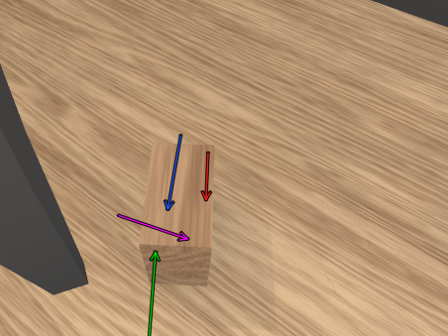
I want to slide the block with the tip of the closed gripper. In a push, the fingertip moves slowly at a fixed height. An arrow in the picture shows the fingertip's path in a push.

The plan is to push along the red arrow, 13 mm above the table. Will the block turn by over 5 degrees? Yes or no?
Yes
